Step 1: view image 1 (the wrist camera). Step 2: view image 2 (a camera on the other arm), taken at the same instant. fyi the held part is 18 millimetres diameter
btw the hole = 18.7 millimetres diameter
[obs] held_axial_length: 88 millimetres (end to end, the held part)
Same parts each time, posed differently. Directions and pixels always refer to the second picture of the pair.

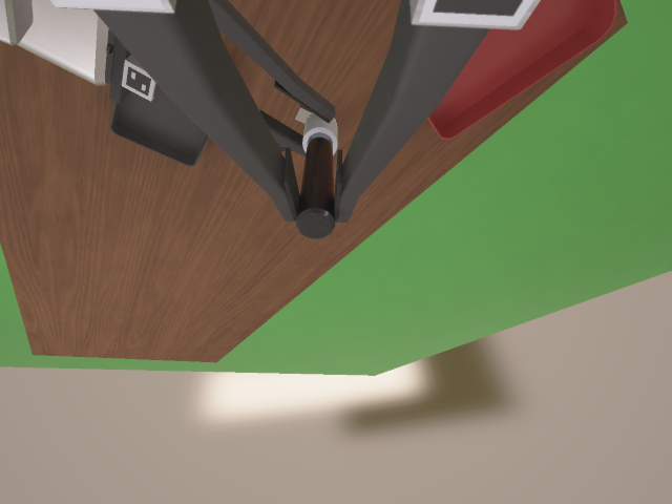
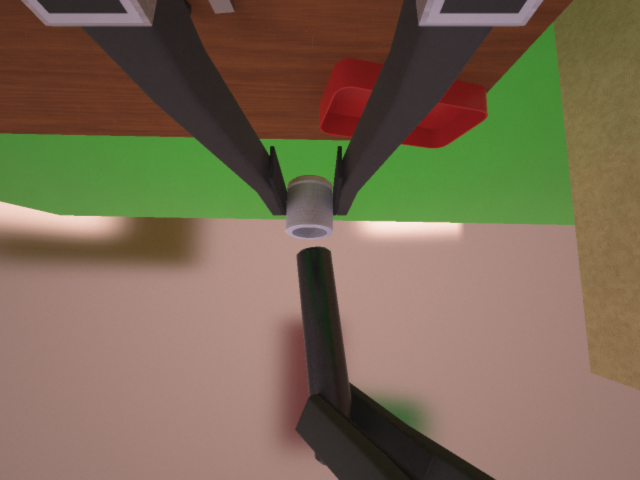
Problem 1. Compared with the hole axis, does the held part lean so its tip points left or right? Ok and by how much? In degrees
Left, 7 degrees
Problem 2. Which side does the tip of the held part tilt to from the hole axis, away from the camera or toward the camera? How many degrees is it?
Away, 4 degrees
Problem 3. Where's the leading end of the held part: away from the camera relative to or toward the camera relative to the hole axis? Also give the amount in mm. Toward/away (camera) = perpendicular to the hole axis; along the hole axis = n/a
Toward, 1 mm
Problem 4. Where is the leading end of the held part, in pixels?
(313, 251)
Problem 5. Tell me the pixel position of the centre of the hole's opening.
(309, 232)
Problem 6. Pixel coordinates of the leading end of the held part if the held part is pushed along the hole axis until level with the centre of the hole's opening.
(313, 232)
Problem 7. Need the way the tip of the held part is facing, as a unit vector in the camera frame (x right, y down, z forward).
[-0.12, -0.93, 0.34]

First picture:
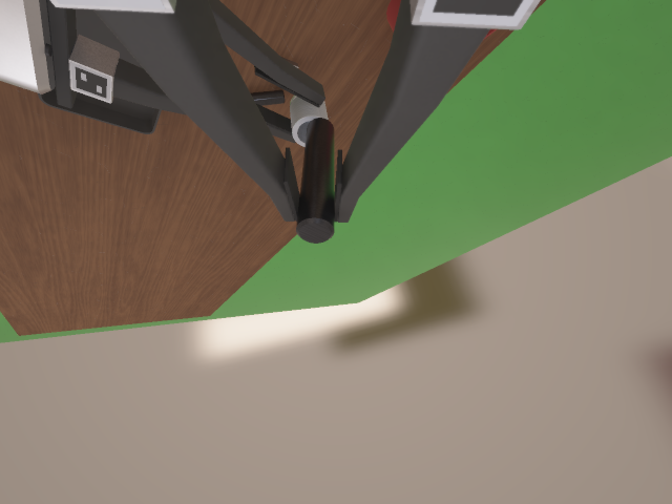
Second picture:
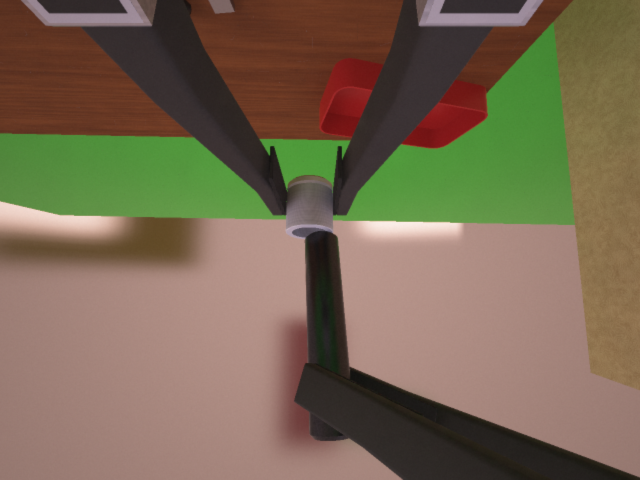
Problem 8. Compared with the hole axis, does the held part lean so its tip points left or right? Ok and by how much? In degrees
Left, 3 degrees
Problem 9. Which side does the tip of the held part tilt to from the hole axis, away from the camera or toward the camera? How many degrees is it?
Away, 12 degrees
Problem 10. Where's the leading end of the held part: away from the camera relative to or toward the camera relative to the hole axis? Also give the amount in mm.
Away, 3 mm
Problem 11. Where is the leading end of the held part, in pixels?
(321, 237)
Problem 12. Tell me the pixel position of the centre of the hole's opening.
(309, 232)
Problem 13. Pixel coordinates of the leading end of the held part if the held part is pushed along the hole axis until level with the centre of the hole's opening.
(321, 234)
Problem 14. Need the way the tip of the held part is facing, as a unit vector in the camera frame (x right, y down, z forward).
[-0.05, -0.88, 0.47]
